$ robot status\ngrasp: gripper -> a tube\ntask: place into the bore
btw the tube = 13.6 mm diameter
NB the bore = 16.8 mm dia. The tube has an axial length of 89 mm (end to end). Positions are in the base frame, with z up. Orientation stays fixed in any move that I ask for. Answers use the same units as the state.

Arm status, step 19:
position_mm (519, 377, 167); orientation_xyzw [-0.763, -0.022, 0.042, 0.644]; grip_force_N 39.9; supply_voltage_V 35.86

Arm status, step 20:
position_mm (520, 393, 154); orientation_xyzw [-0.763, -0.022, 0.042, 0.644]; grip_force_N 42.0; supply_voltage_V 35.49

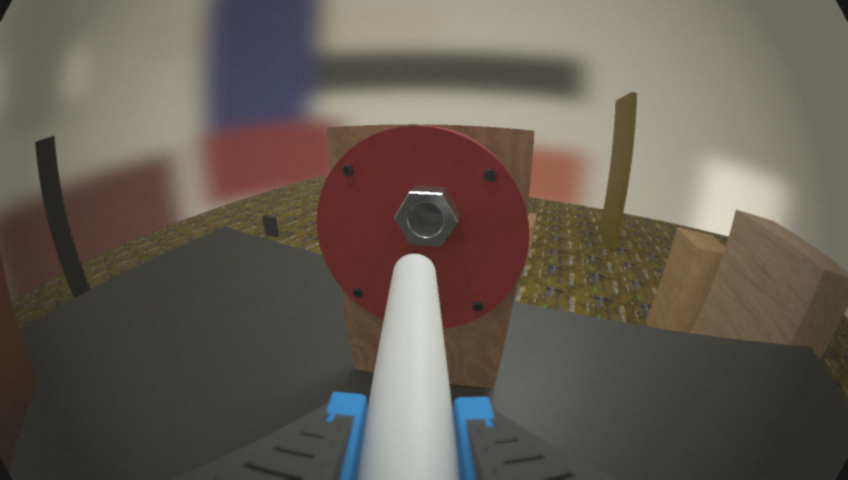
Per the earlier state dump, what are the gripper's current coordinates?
(520, 393, 154)
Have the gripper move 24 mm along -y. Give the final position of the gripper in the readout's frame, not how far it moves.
(520, 369, 154)
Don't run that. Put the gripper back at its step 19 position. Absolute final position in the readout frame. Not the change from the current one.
(519, 377, 167)
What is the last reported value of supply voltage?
35.49 V
